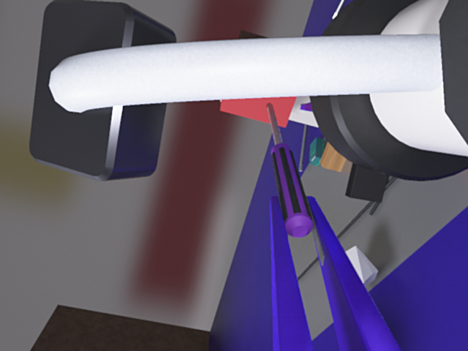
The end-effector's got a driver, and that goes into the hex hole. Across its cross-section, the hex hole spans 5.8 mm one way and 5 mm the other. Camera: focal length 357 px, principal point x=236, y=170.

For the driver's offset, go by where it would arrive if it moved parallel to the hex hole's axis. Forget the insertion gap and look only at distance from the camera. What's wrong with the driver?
Too close to the camera.
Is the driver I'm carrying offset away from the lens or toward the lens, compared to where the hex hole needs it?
It's offset toward the lens.
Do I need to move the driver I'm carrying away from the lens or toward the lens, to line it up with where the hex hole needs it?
I need to move it away from the lens.
